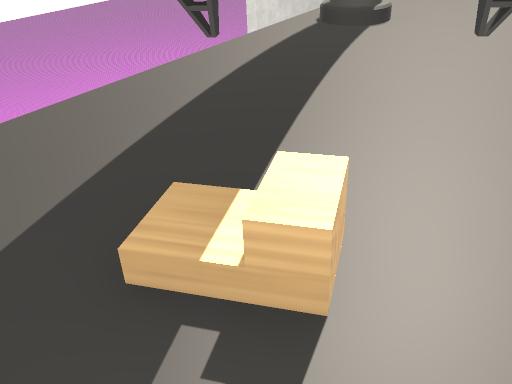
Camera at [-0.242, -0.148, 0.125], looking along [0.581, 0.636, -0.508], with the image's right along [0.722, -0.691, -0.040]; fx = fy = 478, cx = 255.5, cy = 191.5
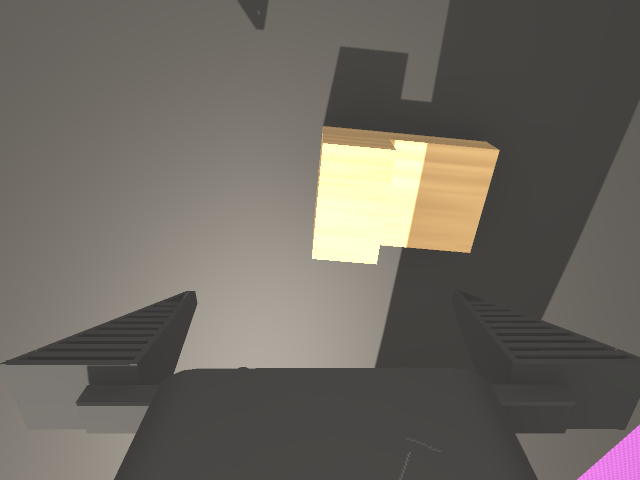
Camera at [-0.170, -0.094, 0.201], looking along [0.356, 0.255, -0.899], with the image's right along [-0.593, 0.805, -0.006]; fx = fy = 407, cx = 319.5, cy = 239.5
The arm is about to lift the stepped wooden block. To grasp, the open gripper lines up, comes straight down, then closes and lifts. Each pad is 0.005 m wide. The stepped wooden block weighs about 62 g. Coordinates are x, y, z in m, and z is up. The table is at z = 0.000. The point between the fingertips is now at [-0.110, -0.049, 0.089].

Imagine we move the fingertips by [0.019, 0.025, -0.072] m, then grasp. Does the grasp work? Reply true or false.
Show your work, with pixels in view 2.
Open fingertips: [259, 268] and [421, 267]
Their height above the table: 0.017 m
Way in: clear.
Between the pads: nothing. They close 0.009 m to the side of it.
Answer: false

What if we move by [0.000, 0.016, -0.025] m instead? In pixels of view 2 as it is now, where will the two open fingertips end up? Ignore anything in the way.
[249, 281] and [463, 281]

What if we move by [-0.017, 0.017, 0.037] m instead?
[248, 371] and [598, 370]

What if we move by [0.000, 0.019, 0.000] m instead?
[246, 325] and [493, 325]
